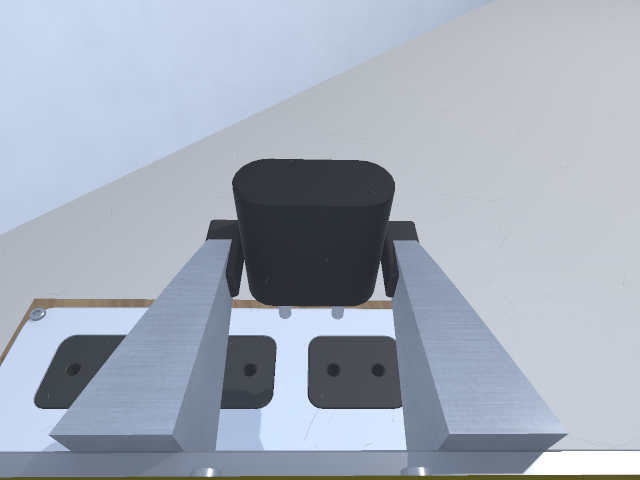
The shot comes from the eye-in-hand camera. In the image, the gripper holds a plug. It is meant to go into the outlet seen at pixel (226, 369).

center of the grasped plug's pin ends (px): (311, 314)
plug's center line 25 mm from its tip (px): (312, 271)
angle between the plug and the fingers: 90°
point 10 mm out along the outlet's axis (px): (223, 358)
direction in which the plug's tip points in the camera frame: [-0.03, 0.69, 0.72]
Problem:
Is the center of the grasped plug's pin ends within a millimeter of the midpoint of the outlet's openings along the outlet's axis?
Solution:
no
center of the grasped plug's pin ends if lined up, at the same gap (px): (211, 323)
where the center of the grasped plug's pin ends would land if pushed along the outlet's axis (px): (310, 360)
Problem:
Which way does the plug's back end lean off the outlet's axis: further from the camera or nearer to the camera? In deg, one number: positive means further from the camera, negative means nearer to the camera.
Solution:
0
